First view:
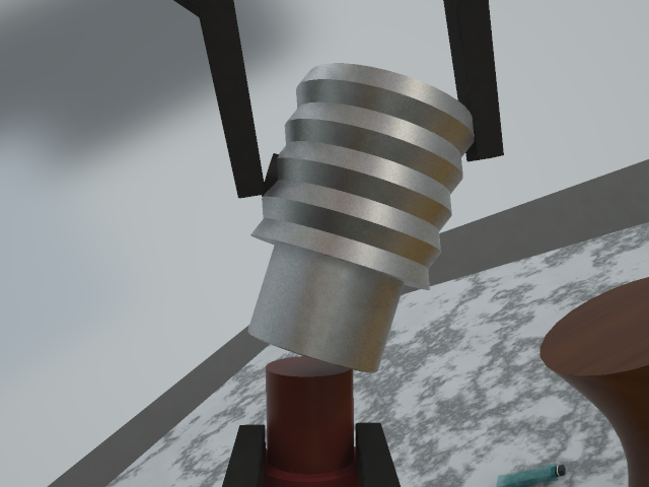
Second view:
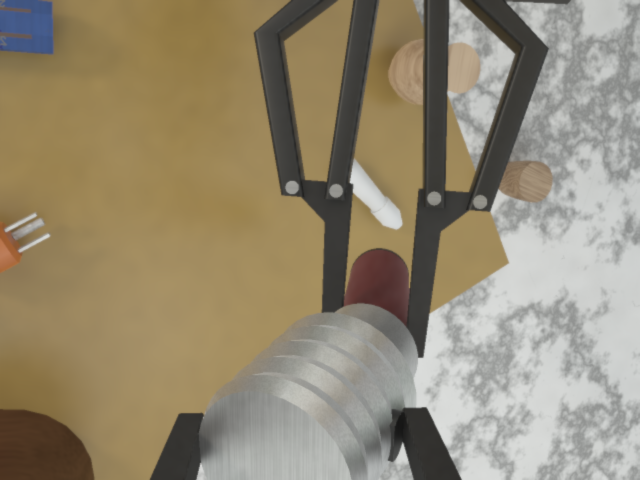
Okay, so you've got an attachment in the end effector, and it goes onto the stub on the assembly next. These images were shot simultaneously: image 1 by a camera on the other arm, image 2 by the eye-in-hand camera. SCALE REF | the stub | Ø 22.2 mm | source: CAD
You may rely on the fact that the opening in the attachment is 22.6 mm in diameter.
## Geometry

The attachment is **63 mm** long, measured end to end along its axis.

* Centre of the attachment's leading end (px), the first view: (312, 351)
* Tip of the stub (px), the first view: (309, 365)
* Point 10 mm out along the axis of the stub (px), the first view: (308, 326)
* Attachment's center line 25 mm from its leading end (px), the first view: (343, 250)
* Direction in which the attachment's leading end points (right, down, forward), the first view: [-0.29, 0.95, -0.06]
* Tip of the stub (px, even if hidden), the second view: (369, 375)
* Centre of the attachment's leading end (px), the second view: (368, 350)
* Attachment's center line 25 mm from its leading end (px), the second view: (336, 390)
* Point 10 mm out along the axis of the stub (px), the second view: (368, 389)
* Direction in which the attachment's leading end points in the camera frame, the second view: [0.42, -0.30, 0.86]
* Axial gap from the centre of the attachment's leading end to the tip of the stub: 6.1 mm
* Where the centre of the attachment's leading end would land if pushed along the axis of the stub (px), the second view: (369, 343)
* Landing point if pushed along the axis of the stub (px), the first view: (312, 376)

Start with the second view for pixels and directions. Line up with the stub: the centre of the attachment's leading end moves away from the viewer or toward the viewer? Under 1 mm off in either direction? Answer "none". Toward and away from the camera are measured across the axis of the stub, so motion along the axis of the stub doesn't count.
Away

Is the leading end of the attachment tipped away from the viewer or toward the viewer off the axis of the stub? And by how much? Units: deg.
Toward, 6.9 degrees

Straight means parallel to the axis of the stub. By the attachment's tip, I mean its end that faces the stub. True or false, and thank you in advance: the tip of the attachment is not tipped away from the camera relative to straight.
True

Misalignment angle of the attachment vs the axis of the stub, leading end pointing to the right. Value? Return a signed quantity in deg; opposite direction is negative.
17.8

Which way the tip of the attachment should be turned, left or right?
It should be turned to the left.

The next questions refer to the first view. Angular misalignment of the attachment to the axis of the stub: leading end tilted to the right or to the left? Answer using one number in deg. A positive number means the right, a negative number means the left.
-17.9

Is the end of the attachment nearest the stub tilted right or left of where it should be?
left

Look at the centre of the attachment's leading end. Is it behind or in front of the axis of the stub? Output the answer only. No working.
In front
